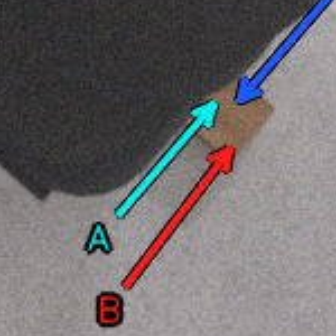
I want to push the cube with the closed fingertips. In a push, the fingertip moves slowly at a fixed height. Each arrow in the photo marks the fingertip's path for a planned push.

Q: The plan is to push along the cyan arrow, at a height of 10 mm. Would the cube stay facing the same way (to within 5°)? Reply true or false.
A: false
